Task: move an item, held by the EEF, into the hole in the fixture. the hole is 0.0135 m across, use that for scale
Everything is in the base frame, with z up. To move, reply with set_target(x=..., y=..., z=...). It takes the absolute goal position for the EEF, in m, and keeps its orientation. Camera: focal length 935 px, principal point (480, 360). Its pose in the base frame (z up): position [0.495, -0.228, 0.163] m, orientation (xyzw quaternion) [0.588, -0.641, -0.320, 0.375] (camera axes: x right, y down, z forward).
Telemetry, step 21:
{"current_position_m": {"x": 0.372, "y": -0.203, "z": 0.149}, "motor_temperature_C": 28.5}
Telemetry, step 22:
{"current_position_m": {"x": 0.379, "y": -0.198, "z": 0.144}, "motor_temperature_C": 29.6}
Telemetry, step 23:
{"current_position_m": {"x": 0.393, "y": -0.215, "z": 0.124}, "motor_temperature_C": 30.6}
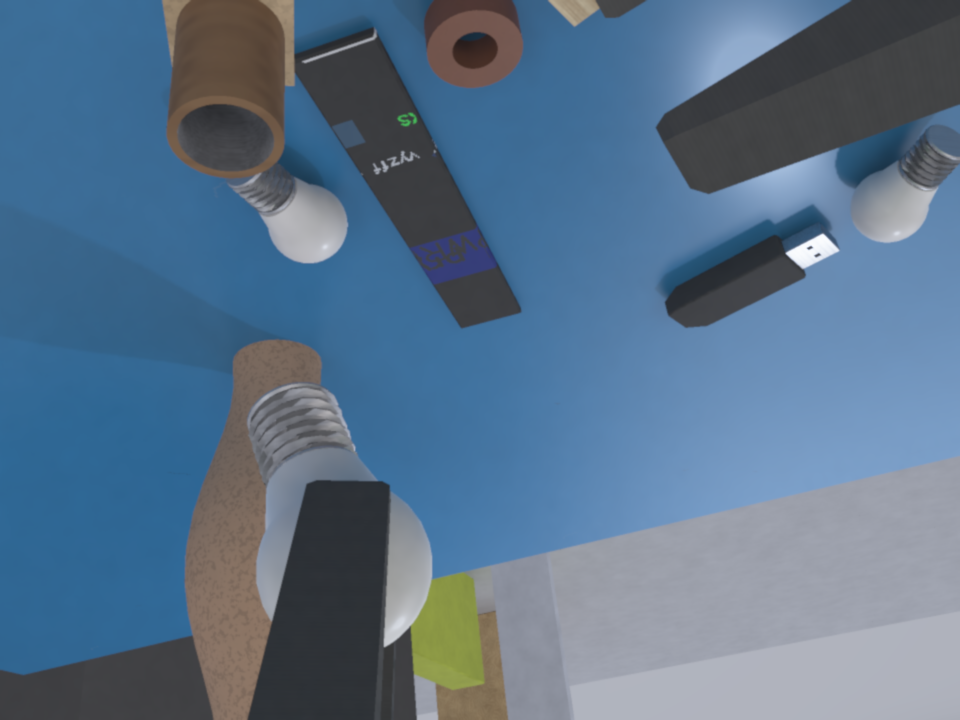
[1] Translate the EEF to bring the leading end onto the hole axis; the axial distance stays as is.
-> set_target(x=0.401, y=-0.207, z=0.124)
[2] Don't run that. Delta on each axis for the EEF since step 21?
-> {"x": 0.021, "y": -0.012, "z": -0.025}
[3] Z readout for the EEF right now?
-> 0.124
